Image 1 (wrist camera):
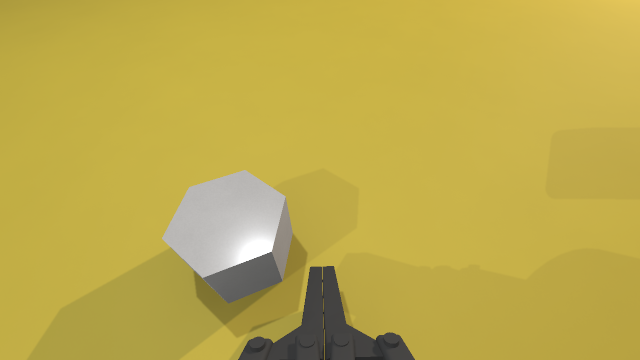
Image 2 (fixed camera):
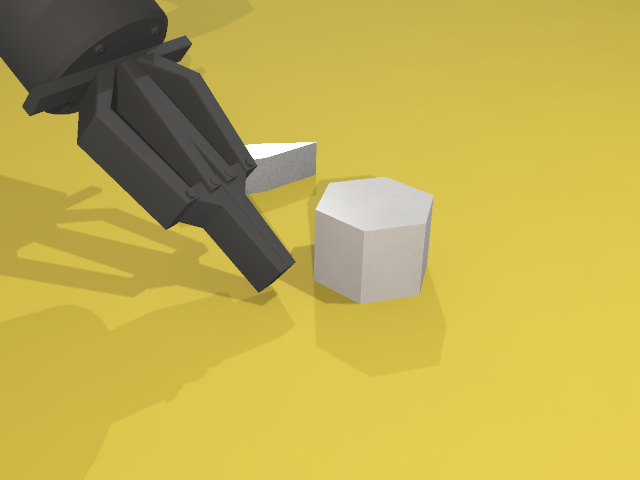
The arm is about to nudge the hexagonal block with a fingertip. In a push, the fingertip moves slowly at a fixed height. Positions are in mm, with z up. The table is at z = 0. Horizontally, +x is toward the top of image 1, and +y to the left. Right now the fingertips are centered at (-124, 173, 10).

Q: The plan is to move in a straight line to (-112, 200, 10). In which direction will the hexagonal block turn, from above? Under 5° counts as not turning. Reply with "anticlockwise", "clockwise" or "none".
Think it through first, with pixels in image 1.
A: The push goes from (322, 284) to (270, 260).
In image 1, it goes mostly left.
The center of mass is at (236, 235). Projected to the push's height, it's at (241, 242).
The push's line passes through the center of mass.
Pushing left, through the center of mass, slides it with almost no turn.
Answer: none
